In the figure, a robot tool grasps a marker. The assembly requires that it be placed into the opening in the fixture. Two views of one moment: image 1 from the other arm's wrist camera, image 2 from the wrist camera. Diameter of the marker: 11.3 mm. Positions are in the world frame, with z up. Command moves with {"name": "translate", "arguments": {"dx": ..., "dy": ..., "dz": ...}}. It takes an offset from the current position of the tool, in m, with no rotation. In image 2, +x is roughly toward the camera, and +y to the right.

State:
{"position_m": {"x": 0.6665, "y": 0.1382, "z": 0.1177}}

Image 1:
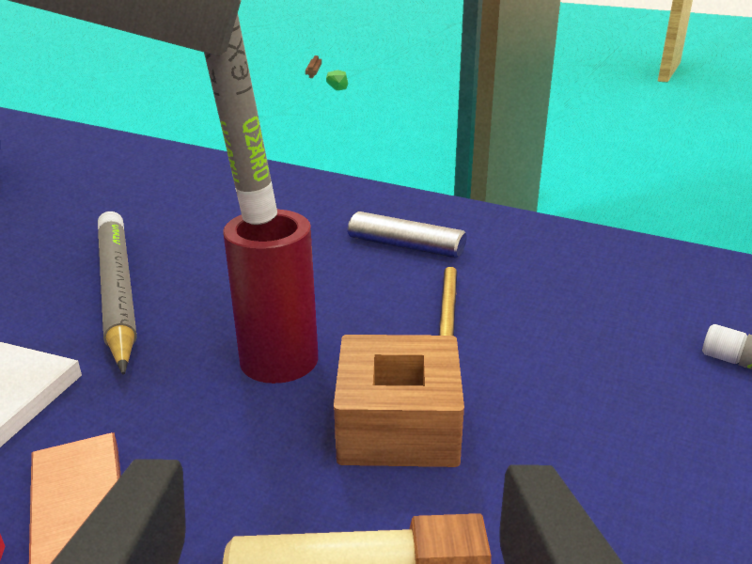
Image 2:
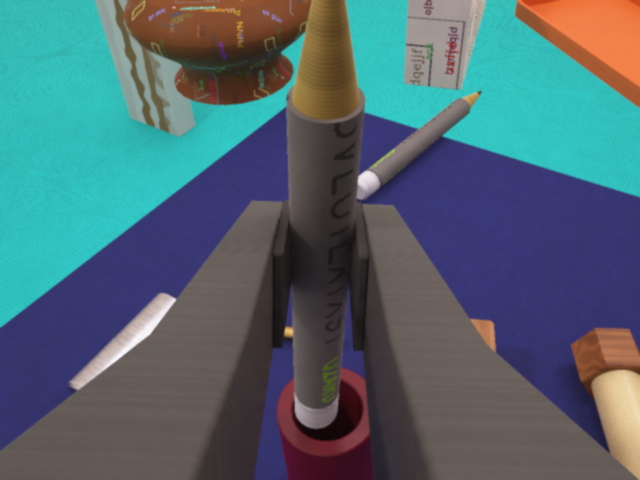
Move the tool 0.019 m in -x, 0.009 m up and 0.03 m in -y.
{"name": "translate", "arguments": {"dx": -0.0190, "dy": -0.0300, "dz": 0.0090}}
